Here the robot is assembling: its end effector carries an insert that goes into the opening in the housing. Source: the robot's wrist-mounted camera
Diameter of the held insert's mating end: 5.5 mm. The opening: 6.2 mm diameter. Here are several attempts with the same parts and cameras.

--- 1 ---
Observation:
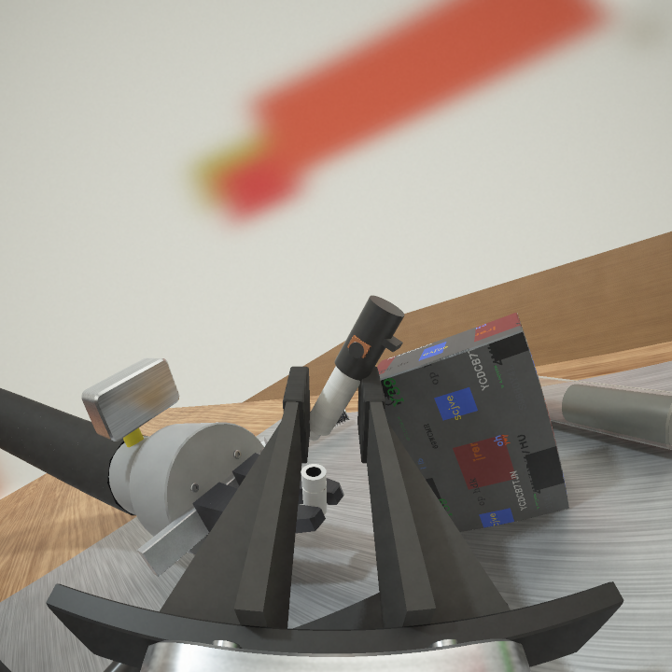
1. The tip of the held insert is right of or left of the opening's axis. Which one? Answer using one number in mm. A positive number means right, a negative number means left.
0
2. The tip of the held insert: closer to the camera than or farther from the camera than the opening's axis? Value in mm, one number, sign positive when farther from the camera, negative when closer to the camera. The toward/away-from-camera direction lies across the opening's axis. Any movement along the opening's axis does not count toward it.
+2
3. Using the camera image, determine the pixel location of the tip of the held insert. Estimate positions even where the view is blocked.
x=312, y=436
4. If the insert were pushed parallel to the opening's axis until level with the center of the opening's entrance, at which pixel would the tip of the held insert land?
x=313, y=468

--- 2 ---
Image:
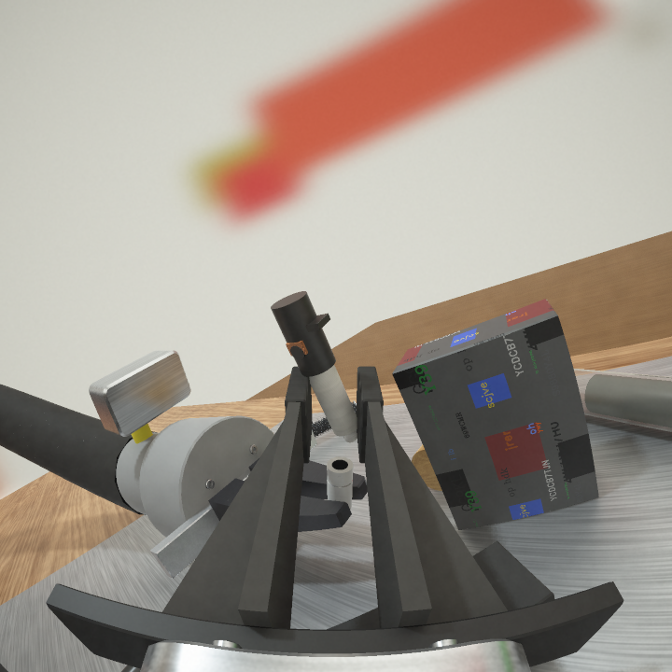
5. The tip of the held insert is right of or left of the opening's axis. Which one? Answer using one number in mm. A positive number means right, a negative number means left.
+5
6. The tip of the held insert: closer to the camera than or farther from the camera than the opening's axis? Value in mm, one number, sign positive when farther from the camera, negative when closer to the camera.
+6
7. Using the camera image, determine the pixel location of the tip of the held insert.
x=352, y=438
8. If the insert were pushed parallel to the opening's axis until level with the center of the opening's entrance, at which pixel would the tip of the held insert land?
x=351, y=456

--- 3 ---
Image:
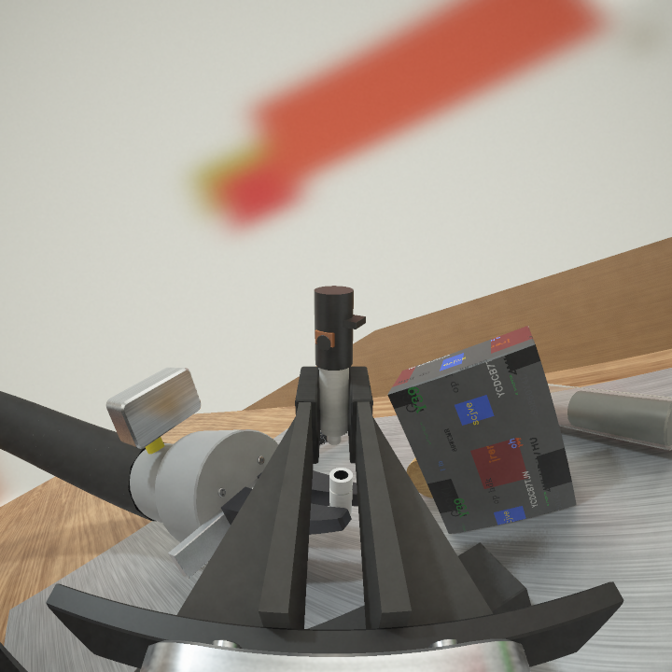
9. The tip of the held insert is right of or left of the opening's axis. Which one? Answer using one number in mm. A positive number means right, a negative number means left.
-3
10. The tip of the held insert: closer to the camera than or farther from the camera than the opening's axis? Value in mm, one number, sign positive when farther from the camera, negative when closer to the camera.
-7
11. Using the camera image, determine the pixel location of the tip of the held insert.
x=334, y=442
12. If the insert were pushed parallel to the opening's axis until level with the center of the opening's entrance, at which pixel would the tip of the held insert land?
x=334, y=485

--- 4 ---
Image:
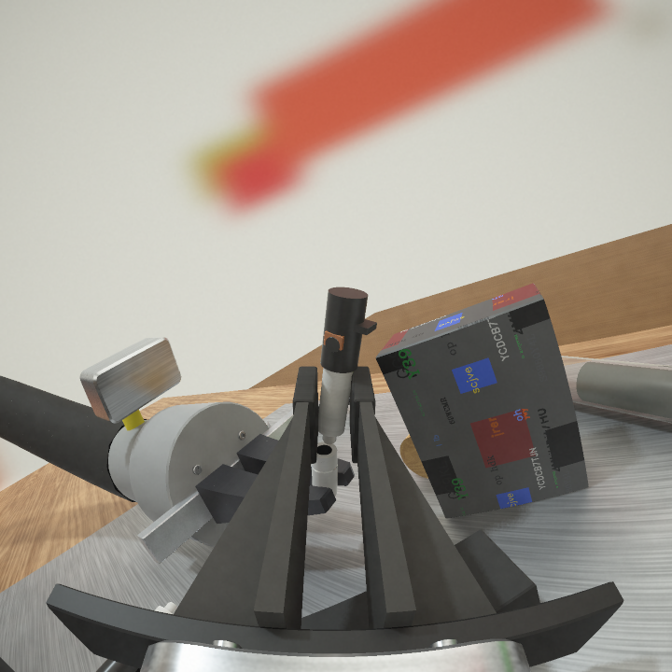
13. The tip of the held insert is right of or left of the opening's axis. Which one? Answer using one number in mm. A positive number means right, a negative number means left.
+2
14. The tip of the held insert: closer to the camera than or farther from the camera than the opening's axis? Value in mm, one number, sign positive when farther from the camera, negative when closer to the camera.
+3
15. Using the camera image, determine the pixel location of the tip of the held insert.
x=329, y=441
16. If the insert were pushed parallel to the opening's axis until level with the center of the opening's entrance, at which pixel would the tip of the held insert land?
x=329, y=444

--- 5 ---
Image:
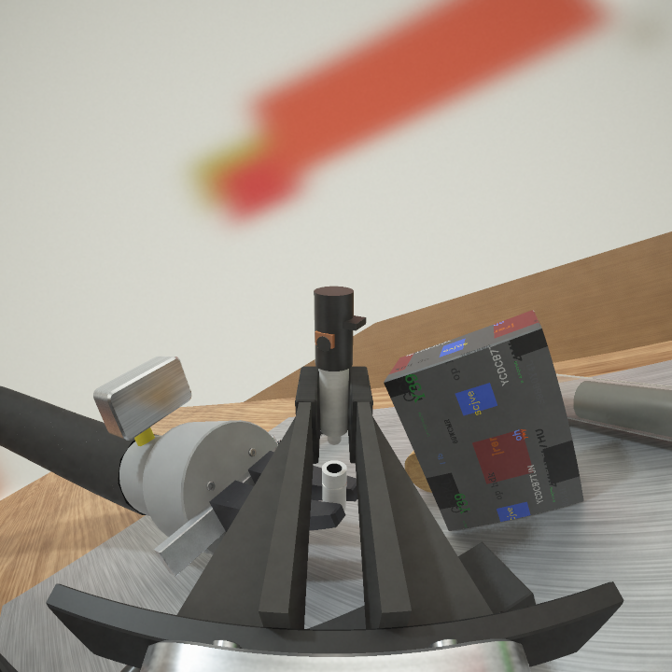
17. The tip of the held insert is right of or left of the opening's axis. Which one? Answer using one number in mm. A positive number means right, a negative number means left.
0
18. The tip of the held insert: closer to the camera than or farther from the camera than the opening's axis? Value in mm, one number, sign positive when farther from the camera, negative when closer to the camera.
0
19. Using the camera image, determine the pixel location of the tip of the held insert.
x=334, y=441
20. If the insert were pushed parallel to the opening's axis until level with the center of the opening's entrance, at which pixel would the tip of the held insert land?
x=334, y=468

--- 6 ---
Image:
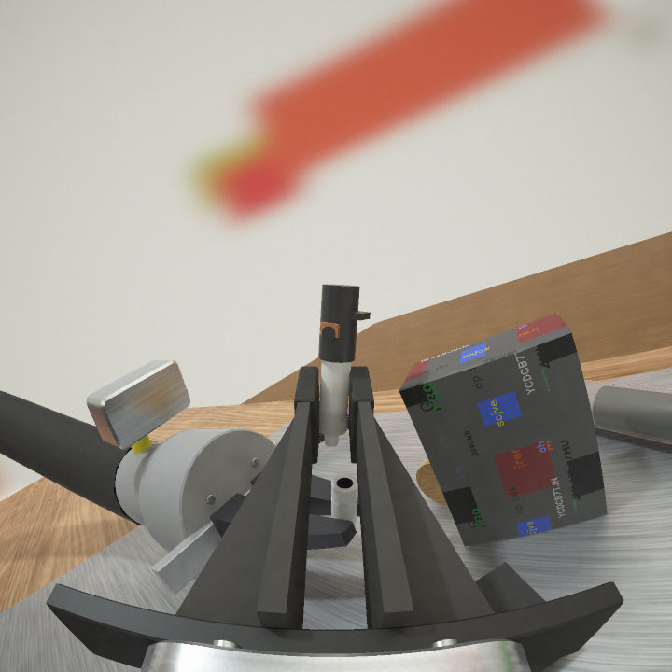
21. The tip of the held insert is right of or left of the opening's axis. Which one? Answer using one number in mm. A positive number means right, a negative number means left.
-5
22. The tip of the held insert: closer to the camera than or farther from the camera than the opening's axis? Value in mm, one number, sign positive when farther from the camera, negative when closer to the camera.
+9
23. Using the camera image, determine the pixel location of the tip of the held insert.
x=331, y=444
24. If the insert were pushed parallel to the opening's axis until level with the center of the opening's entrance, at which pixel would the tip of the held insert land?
x=331, y=468

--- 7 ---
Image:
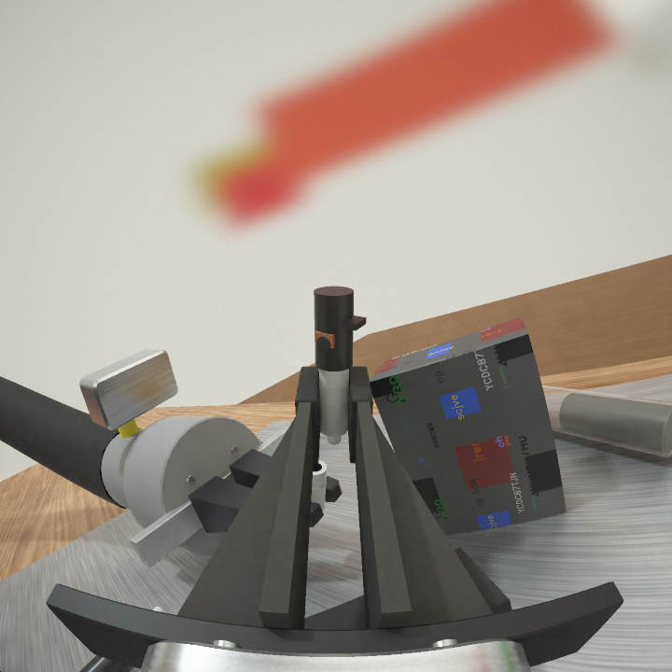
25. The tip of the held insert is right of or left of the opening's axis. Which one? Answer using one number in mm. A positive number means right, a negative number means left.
+7
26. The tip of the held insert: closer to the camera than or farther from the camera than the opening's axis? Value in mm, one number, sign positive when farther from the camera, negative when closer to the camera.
0
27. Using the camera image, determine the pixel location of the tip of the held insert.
x=334, y=441
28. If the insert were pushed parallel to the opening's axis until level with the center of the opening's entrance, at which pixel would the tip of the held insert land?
x=332, y=467

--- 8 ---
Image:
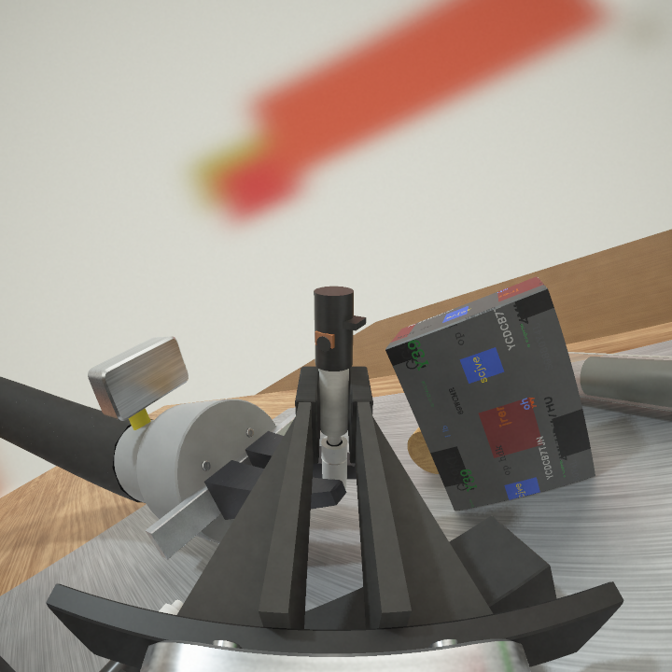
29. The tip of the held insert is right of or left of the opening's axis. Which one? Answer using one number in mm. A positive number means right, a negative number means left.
0
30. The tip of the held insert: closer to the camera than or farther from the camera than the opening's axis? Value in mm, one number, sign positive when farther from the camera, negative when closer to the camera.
0
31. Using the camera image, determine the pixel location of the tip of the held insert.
x=334, y=441
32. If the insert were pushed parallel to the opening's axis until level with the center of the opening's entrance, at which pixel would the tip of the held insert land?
x=334, y=441
